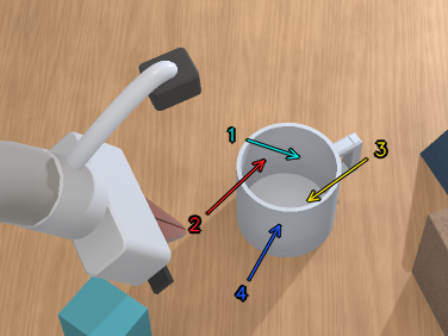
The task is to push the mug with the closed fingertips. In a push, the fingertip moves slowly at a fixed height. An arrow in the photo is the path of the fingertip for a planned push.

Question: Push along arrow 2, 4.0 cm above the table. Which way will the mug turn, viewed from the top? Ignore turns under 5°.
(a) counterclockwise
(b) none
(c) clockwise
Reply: c
